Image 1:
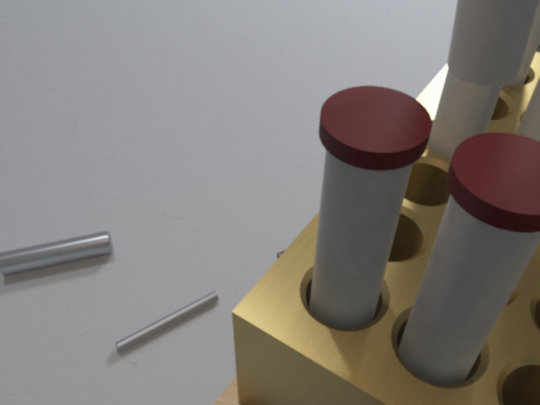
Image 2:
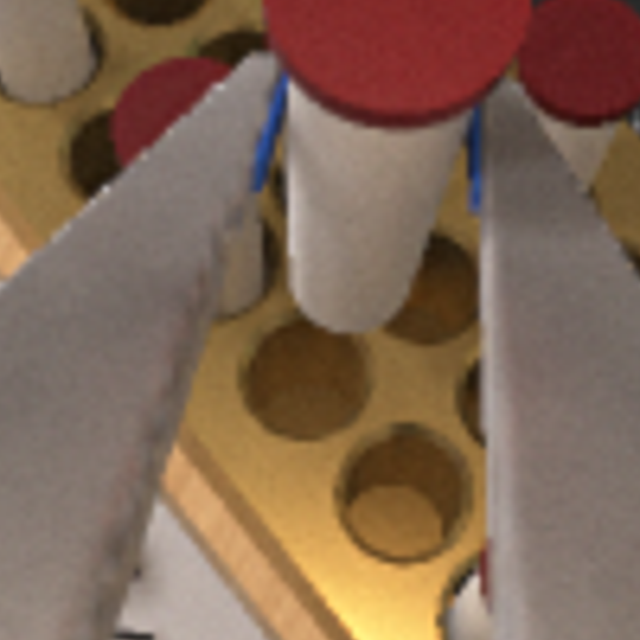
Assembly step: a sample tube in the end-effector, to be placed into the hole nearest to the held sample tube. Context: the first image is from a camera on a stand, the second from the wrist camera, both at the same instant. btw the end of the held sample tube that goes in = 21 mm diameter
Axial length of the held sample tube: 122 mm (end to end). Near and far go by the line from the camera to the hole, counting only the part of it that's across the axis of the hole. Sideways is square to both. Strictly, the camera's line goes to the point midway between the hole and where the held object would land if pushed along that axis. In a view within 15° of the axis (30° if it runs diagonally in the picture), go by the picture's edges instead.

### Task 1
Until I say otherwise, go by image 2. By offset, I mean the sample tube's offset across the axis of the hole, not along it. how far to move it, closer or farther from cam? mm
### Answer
closer, 3.1 mm
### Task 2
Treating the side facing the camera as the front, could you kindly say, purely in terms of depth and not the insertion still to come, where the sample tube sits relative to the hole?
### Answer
Behind it
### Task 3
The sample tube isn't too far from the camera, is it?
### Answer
Yes, it is.
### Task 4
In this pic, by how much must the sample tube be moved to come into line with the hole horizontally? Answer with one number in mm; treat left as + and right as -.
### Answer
+7.7 mm
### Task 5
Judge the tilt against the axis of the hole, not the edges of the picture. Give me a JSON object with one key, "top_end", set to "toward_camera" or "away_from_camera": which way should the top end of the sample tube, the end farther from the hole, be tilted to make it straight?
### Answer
{"top_end": "away_from_camera"}
